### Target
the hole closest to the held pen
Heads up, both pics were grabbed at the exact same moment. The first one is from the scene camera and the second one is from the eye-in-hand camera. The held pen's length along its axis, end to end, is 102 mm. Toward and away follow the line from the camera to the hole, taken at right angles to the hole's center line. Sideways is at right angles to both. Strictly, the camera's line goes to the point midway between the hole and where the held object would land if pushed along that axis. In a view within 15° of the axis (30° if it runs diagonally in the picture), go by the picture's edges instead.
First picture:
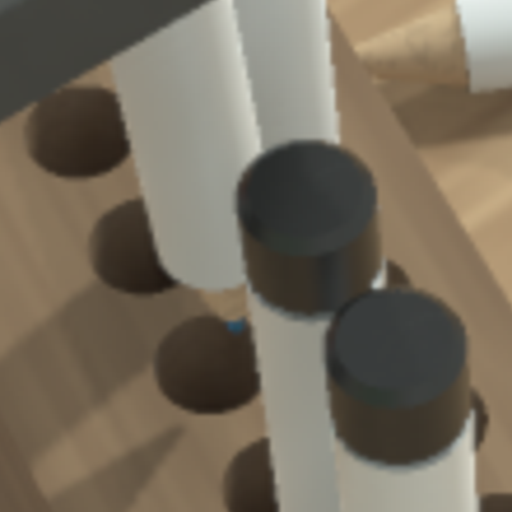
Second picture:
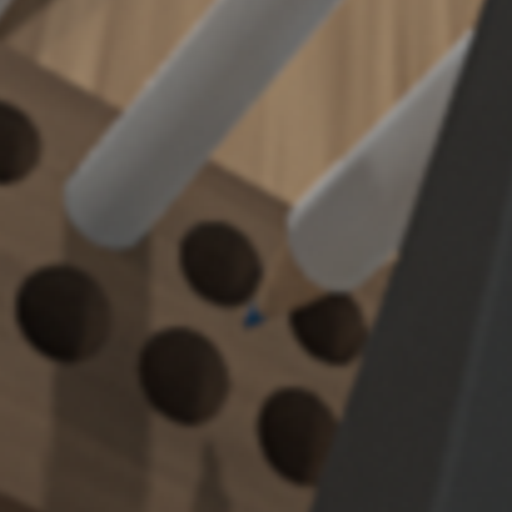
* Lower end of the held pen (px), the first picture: (237, 327)
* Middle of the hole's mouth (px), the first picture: (212, 364)
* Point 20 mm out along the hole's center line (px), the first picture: (193, 245)
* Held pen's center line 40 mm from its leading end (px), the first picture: (183, 88)
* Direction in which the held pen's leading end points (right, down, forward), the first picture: [0.00, 0.44, 0.90]
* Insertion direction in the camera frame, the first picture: [-0.02, 0.48, 0.87]
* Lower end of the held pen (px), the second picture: (247, 323)
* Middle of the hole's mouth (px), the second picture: (184, 375)
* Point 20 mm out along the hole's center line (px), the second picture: (284, 263)
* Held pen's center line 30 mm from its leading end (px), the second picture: (407, 167)
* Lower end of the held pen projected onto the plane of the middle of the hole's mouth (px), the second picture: (208, 367)
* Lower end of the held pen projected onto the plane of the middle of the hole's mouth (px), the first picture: (244, 373)
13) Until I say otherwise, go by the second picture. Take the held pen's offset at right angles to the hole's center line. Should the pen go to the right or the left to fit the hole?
It should go to the left.
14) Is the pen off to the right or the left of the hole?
It's off to the right.
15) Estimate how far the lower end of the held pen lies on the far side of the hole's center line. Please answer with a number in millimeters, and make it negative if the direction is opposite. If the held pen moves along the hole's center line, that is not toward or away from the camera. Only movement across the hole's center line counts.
2.9
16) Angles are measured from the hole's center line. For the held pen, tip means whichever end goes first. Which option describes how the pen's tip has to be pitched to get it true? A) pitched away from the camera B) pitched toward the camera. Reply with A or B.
B
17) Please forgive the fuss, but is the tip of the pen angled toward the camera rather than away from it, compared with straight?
No
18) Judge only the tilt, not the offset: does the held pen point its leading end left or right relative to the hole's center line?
Left
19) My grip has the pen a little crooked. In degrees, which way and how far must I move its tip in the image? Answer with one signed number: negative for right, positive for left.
-3°
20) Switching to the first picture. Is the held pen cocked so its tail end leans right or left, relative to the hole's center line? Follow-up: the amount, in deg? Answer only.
Left, 2 degrees
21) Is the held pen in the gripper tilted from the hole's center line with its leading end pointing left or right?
Right
